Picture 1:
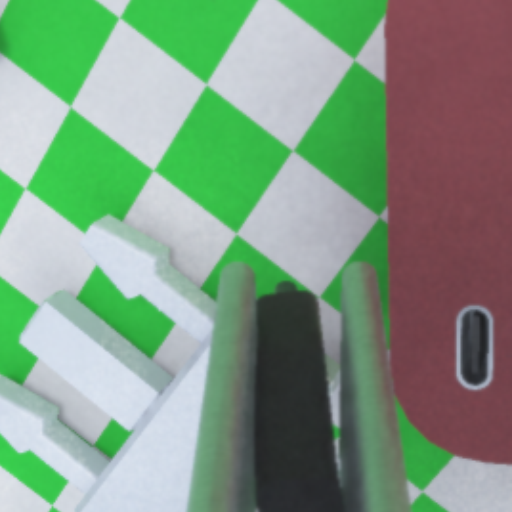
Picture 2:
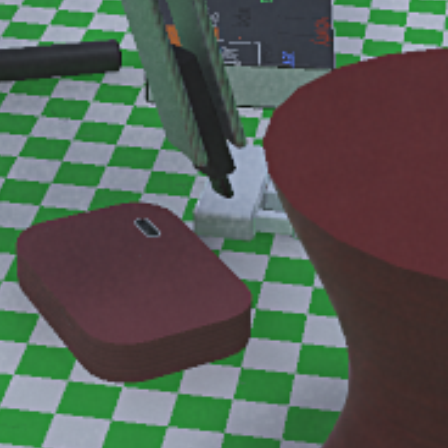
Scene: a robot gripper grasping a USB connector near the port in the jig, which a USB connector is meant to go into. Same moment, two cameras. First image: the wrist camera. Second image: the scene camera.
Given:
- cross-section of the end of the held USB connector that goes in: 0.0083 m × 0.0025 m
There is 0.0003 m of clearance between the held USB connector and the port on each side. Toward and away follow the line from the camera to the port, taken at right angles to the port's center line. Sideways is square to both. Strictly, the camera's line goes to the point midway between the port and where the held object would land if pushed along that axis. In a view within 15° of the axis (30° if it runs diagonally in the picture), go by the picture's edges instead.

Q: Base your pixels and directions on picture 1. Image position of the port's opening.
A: [474, 347]
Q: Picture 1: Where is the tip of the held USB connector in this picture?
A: [289, 315]
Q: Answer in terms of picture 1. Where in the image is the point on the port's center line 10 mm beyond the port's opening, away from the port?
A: [461, 381]
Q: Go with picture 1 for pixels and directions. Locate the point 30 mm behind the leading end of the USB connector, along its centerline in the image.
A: [300, 481]
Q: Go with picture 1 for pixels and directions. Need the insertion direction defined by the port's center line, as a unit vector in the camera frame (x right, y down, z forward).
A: [0.27, -0.38, 0.88]
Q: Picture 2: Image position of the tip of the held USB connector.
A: [224, 192]
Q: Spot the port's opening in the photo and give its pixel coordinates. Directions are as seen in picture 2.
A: [147, 228]
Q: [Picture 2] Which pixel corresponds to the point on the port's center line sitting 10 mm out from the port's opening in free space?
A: [147, 192]
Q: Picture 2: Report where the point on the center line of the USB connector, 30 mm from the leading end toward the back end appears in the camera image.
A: [185, 86]
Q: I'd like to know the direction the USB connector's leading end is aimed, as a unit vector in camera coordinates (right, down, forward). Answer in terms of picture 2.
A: [0.29, 0.77, 0.57]
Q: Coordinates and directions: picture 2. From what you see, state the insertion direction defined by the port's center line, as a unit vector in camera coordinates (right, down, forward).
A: [-0.05, 0.81, 0.58]
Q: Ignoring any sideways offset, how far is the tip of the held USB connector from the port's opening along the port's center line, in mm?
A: 8.4 mm
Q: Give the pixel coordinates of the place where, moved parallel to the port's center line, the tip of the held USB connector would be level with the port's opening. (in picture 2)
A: [223, 222]
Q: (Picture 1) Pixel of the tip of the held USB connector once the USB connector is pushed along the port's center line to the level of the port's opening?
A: [310, 291]
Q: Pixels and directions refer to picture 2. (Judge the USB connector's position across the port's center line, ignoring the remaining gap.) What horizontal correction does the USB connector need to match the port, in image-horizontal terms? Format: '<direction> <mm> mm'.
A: left 18.8 mm
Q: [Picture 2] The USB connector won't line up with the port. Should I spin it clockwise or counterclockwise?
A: Spin it 3° clockwise.
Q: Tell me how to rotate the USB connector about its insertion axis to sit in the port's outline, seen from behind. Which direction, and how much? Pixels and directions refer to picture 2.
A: Clockwise, 3 degrees
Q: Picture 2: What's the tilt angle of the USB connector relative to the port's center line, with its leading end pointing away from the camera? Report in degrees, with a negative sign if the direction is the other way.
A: 0
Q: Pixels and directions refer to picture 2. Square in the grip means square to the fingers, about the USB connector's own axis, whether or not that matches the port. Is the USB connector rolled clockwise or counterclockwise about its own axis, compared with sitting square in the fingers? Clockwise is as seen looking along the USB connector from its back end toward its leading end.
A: counterclockwise
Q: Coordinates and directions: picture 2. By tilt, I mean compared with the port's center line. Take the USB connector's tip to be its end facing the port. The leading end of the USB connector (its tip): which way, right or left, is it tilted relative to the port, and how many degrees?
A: Right, 19°
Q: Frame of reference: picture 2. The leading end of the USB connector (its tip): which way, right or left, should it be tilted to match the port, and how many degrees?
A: Left, 19°
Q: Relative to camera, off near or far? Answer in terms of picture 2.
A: Far
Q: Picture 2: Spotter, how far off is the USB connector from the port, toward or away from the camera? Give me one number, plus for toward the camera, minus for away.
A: -3.5 mm
